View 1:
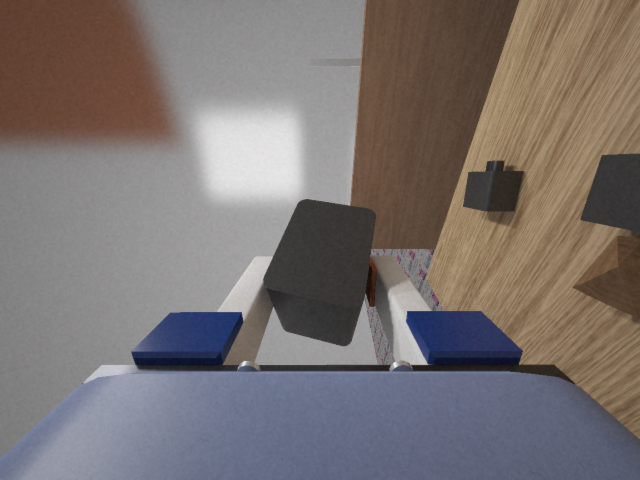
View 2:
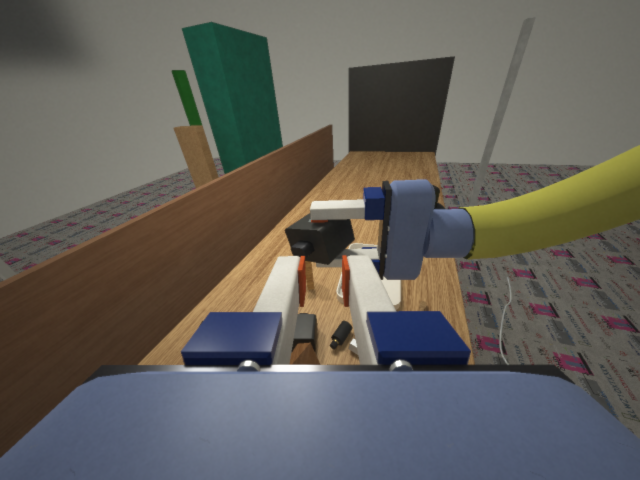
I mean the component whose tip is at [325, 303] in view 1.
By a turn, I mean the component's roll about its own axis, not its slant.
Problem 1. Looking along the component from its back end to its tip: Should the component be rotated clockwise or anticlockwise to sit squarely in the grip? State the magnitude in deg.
14° anticlockwise
